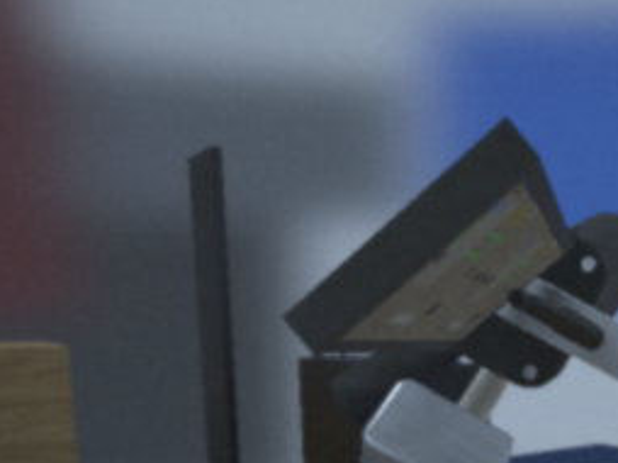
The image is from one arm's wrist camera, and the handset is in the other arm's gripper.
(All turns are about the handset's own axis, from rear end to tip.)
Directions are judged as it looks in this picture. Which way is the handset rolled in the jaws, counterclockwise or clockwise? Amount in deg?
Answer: 22° clockwise
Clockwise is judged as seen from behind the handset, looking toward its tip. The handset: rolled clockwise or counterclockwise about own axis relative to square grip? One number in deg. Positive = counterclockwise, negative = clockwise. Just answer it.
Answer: 22
